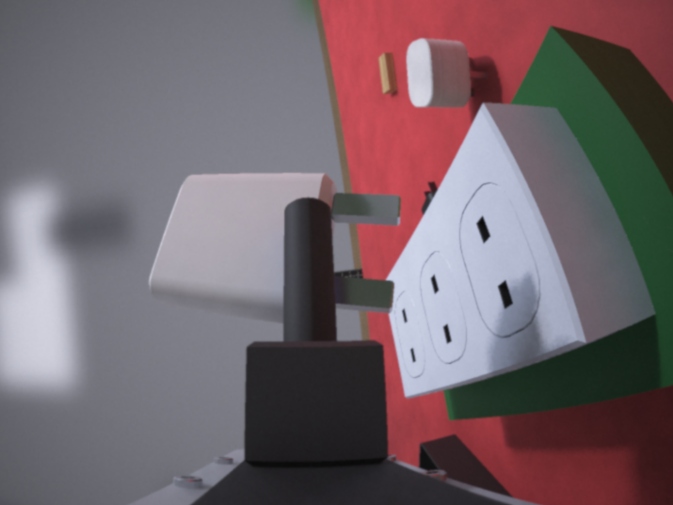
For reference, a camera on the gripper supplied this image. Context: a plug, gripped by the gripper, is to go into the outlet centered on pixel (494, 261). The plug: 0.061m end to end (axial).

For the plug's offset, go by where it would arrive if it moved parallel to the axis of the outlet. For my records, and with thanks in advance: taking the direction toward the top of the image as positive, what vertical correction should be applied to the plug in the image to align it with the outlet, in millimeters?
-5.9 mm
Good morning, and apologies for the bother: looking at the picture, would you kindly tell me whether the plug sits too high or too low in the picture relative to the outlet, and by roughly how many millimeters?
Too high, by 5.9 mm
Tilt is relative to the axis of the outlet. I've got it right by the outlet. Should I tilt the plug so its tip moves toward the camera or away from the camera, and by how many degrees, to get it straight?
Tip away from the camera, 20°
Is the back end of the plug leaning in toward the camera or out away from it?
away
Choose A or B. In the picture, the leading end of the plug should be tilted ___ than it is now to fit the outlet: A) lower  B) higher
B
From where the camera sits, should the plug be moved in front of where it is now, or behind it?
behind
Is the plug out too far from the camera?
No
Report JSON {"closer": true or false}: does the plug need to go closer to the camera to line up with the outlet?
{"closer": false}
